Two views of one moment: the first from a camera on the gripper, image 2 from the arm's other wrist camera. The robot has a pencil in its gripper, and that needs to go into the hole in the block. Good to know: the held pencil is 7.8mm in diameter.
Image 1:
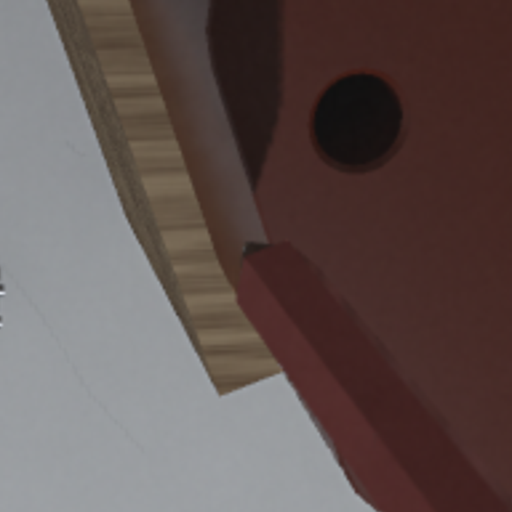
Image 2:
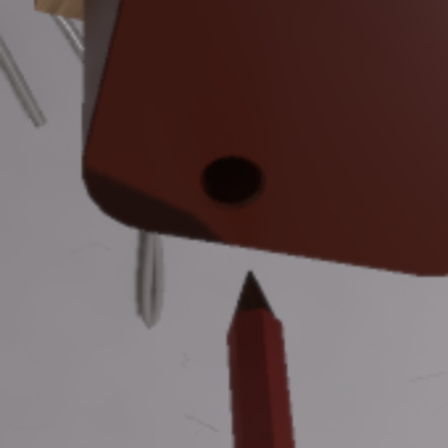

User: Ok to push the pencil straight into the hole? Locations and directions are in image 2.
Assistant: No. Shift the pencil 1 mm left and 15 mm toward the camera. Then slide it straight in.
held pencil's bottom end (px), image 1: [247, 245]
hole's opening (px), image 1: [359, 121]
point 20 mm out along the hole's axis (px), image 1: [421, 188]
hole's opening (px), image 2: [231, 183]
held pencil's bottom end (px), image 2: [249, 272]
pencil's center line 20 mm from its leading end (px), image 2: [257, 370]
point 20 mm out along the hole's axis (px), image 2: [242, 281]
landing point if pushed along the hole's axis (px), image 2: [248, 261]
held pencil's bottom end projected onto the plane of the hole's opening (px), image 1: [242, 237]
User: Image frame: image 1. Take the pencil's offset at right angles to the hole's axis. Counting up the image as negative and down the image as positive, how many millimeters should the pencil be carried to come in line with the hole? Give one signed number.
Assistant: -10 mm
